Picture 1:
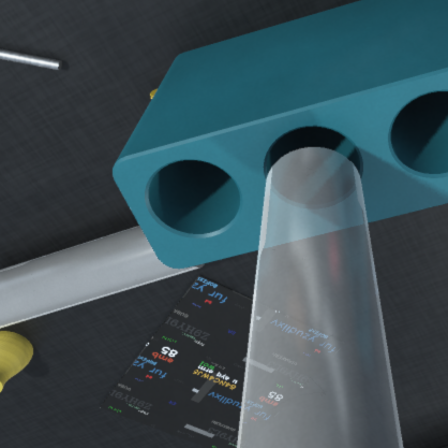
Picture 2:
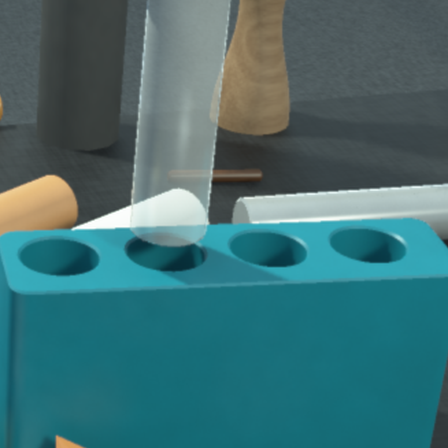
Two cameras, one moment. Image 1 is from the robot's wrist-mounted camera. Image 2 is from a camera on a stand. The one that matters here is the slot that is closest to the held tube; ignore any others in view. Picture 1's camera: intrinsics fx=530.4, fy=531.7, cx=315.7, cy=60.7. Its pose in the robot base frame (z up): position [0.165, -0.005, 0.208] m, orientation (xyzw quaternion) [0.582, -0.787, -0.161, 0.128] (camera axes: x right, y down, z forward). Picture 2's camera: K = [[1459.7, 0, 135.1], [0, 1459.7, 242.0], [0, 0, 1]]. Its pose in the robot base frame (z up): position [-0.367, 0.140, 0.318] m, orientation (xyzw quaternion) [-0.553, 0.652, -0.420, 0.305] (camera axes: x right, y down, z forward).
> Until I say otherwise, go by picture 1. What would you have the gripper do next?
It's lined up and straight, so guide it straight in.
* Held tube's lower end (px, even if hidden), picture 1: (313, 185)
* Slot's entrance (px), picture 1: (313, 168)
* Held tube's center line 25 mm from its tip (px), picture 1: (315, 250)
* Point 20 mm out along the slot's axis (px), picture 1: (314, 213)
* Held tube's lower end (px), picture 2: (167, 230)
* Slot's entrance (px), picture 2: (165, 251)
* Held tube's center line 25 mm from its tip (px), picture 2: (173, 166)
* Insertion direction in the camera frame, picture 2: [-0.07, 0.88, 0.46]
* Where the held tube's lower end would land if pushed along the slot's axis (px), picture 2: (165, 251)
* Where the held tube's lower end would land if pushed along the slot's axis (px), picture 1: (313, 168)
